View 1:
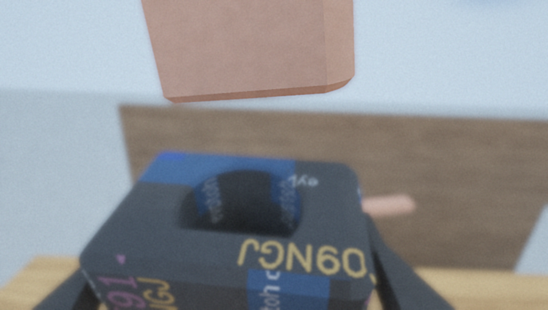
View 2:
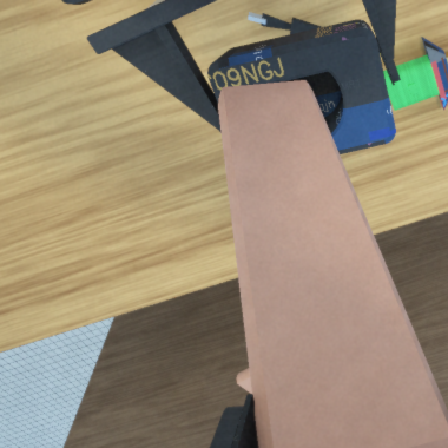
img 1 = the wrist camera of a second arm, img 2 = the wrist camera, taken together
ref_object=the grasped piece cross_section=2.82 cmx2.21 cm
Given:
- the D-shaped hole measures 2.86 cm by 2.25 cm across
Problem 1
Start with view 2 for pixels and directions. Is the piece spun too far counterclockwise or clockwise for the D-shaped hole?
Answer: Clockwise

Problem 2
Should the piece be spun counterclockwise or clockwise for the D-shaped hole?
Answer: Counterclockwise

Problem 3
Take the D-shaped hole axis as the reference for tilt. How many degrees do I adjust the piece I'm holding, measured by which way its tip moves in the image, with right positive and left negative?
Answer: 10.4°

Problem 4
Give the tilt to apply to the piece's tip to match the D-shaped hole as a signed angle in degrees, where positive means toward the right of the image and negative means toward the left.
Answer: +10.4°

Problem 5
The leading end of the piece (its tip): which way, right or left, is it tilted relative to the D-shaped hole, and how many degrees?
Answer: Left, 10.4°

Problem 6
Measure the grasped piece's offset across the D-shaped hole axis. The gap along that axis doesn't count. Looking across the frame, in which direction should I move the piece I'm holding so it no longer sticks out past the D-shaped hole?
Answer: To the right.

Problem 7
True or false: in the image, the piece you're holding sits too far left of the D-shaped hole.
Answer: True

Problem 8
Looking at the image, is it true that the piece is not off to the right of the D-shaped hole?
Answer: Yes

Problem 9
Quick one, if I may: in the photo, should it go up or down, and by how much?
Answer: Down, 5.1 mm

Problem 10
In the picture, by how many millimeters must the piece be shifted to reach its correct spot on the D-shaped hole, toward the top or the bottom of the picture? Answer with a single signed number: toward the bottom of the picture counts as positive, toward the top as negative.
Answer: +5.1 mm

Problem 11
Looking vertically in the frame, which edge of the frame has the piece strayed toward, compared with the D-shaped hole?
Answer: The top edge

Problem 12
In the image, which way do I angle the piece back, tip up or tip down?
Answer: Tip down

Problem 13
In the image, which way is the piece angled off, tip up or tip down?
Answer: Tip up
